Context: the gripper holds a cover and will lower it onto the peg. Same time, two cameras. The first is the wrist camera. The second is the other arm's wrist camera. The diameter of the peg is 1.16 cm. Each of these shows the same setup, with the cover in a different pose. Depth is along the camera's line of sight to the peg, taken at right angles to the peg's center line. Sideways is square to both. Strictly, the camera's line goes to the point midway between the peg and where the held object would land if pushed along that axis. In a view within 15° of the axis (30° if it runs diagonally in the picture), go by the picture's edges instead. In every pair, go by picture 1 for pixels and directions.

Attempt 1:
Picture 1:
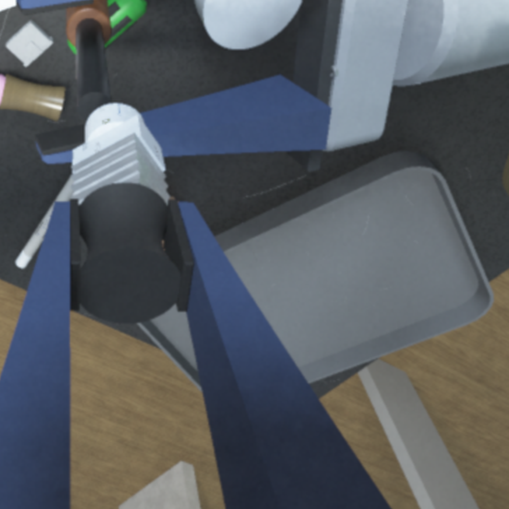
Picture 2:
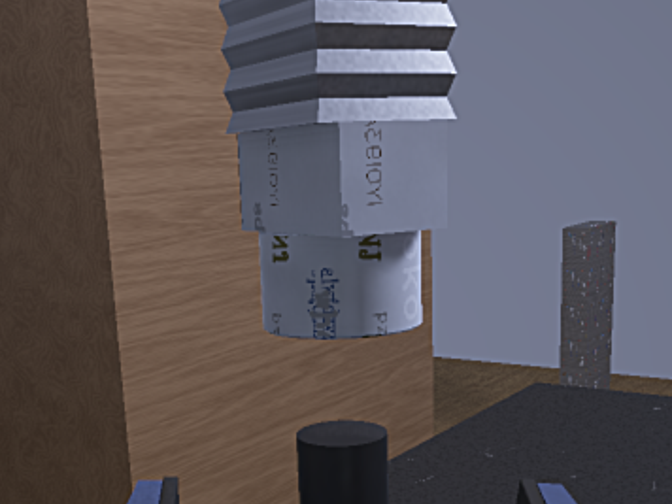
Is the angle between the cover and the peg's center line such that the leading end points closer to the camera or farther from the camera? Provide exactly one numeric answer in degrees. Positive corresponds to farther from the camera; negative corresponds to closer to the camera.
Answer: 0
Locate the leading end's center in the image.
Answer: (115, 129)
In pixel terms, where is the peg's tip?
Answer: (94, 107)
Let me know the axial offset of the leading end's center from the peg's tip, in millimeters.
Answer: 14.7 mm

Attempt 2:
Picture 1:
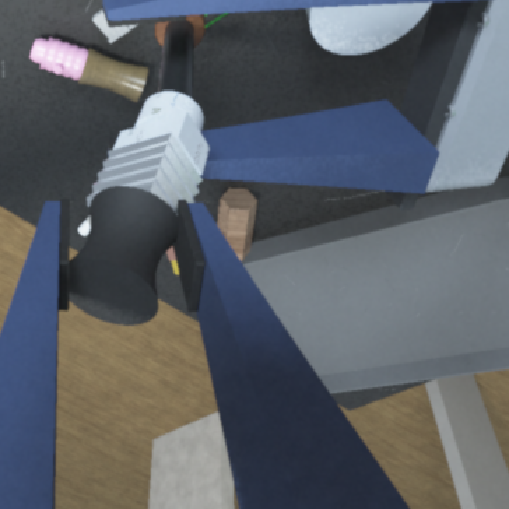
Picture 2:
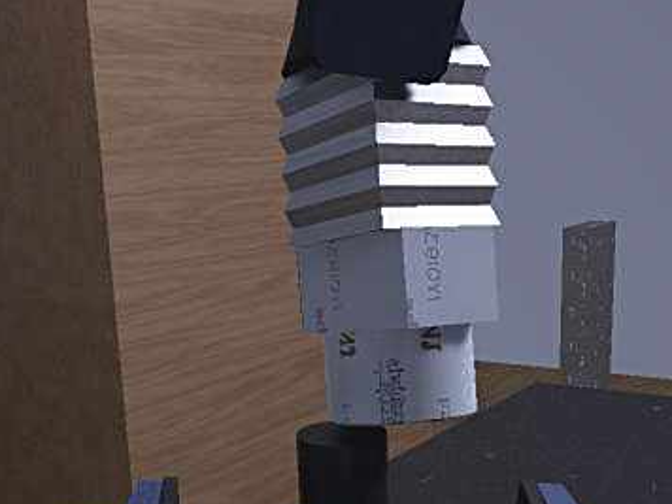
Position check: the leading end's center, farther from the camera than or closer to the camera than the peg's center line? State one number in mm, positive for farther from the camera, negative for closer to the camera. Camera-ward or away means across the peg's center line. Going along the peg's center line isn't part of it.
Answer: -7.7
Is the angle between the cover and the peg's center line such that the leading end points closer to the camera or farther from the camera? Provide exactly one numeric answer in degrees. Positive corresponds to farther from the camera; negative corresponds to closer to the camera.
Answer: -2
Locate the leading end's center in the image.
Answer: (172, 116)
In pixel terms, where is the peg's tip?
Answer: (171, 133)
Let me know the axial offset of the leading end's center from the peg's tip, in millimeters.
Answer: 1.7 mm

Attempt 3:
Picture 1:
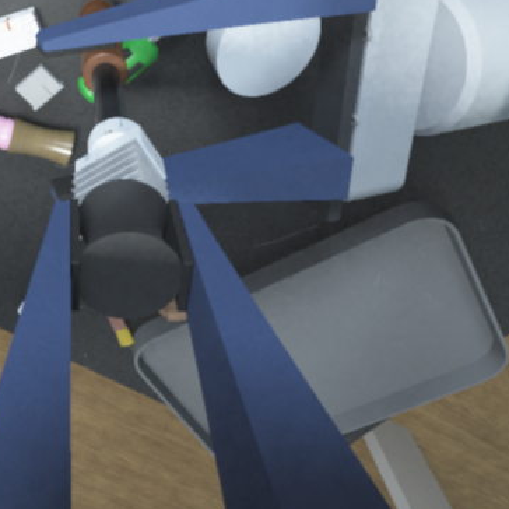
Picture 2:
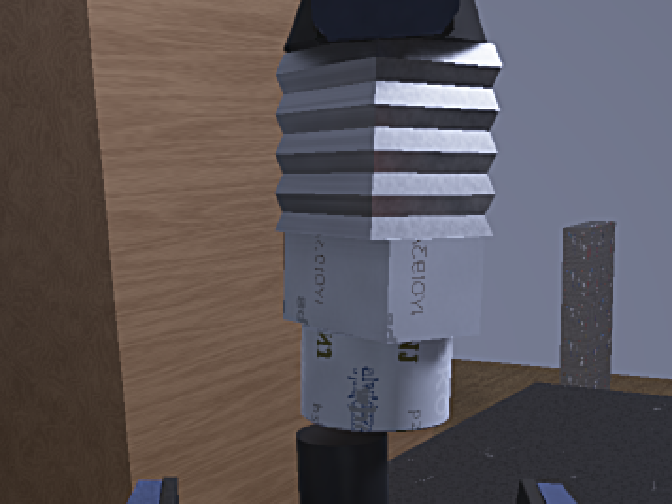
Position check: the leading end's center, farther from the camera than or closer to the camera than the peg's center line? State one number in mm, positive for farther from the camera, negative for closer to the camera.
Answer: -4.1
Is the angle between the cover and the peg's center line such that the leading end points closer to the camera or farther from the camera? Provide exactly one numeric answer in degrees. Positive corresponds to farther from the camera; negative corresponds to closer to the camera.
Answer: 3
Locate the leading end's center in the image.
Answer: (117, 144)
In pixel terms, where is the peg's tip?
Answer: (116, 152)
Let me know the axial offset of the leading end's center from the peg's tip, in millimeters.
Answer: 2.2 mm

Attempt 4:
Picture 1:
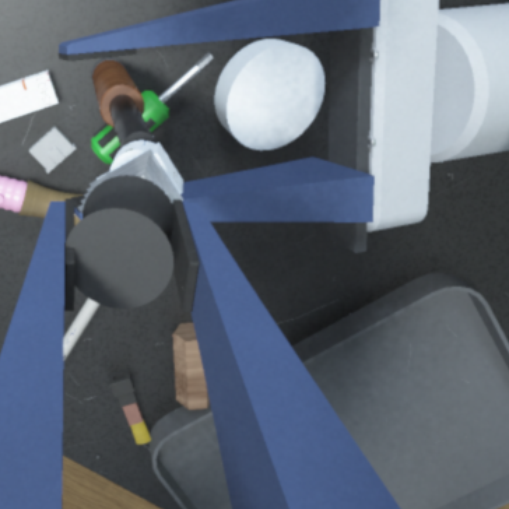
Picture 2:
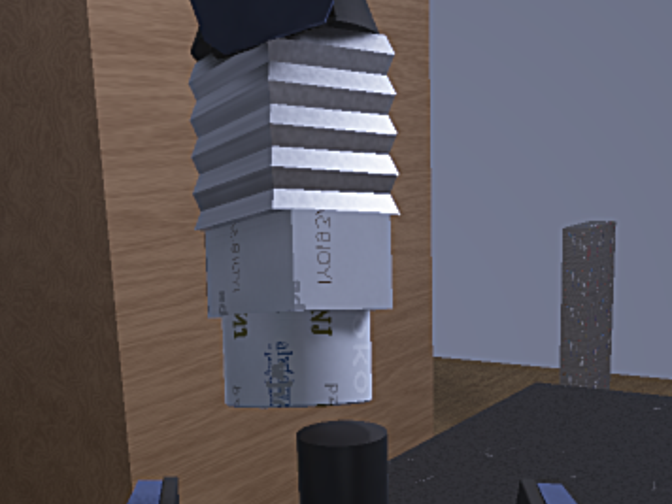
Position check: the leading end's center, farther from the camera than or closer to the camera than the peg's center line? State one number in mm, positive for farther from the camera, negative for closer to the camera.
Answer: 5.0
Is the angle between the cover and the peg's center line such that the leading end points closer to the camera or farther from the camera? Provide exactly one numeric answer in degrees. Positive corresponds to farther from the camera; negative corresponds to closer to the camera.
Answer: 5
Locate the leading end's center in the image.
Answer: (142, 168)
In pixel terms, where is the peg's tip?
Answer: (139, 149)
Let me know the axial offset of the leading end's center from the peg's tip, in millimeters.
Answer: 4.2 mm

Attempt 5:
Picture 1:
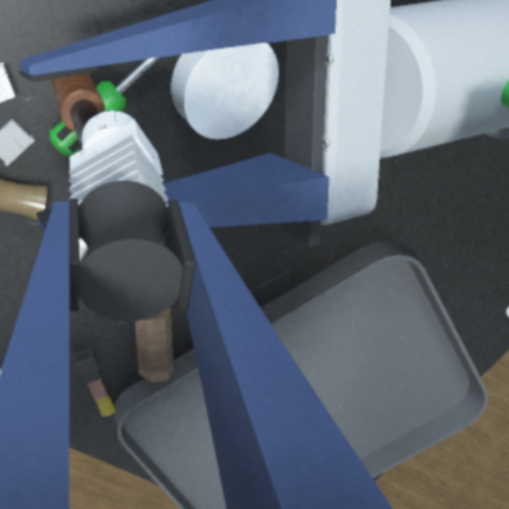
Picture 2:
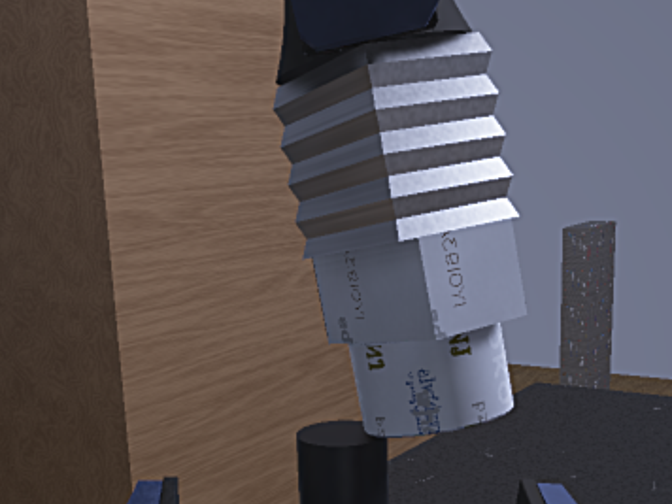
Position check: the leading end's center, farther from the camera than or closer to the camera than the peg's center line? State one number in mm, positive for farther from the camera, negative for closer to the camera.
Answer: -10.7
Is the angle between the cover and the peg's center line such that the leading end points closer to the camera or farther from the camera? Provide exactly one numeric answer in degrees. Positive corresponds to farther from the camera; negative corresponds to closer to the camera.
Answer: -6
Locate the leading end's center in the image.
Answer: (111, 137)
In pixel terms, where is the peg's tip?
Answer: (106, 171)
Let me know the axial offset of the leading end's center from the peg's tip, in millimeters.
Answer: 1.8 mm

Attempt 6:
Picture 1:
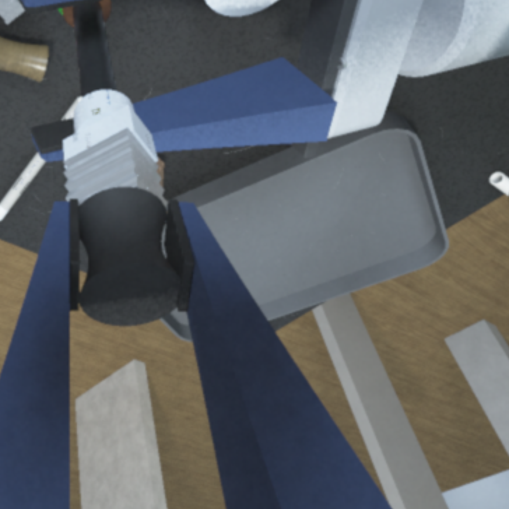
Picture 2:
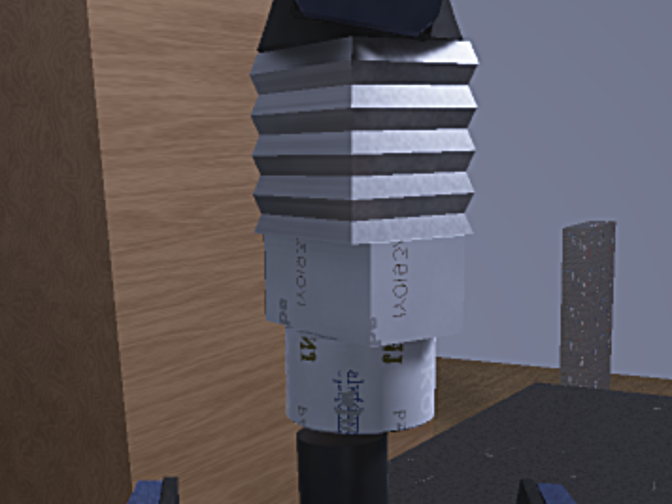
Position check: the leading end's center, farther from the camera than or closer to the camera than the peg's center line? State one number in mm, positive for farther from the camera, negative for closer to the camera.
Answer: -2.3
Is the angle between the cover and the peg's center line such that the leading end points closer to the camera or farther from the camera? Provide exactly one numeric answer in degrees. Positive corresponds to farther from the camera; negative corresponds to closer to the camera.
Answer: 2
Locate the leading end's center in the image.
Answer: (103, 114)
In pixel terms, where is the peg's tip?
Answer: (102, 115)
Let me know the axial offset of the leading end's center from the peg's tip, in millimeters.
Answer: 2.4 mm
